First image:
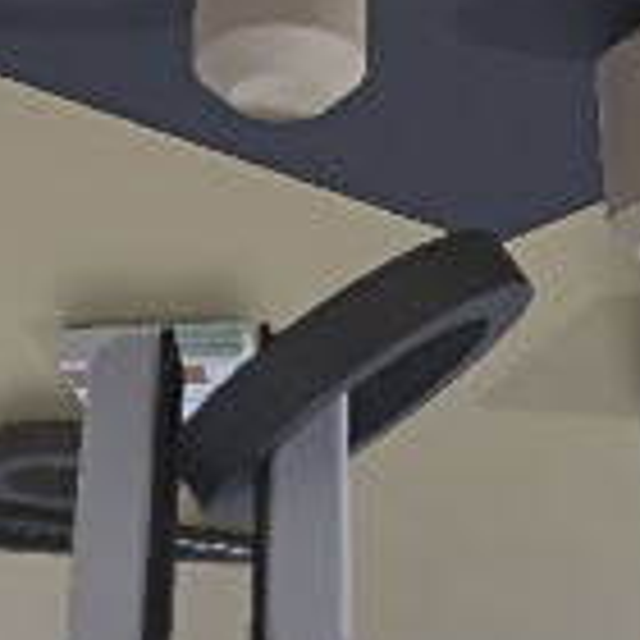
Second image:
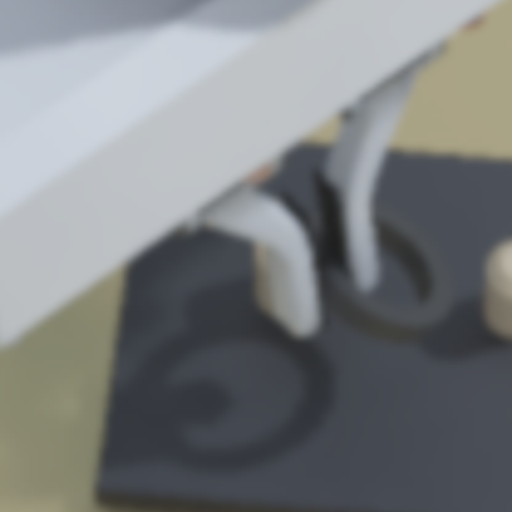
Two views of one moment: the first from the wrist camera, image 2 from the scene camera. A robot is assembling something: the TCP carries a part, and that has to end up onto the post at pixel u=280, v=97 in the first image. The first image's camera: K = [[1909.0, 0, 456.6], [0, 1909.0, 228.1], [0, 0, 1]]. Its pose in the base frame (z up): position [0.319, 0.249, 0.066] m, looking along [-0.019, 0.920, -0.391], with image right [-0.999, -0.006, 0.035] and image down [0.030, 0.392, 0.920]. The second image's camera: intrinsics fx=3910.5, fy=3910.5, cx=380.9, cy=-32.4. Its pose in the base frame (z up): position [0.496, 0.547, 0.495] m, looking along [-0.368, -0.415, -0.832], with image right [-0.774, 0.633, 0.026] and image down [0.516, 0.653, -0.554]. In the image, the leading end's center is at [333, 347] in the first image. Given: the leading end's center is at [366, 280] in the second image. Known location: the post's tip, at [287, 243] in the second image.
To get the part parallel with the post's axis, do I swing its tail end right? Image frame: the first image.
No
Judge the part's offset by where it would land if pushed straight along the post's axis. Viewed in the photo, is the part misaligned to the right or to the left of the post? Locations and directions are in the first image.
Right
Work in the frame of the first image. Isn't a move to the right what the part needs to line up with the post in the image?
No
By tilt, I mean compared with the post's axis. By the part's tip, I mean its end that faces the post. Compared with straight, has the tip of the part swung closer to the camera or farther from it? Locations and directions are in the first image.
closer
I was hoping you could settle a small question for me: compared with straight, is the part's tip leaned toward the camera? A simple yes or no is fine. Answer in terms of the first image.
Yes
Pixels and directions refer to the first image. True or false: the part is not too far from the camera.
False
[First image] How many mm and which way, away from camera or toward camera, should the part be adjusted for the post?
14.7 mm toward the camera.
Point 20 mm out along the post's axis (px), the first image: [280, 472]
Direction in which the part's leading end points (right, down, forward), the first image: [-0.58, -0.78, 0.22]
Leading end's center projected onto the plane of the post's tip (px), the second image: [365, 310]
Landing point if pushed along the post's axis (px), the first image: [332, 211]
